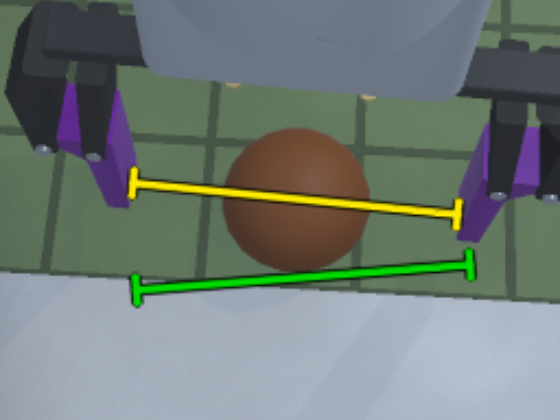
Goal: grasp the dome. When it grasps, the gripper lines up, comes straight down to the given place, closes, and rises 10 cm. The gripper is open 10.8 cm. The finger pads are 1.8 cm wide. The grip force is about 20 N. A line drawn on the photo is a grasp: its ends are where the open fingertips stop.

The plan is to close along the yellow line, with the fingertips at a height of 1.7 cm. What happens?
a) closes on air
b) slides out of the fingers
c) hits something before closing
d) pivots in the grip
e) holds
b
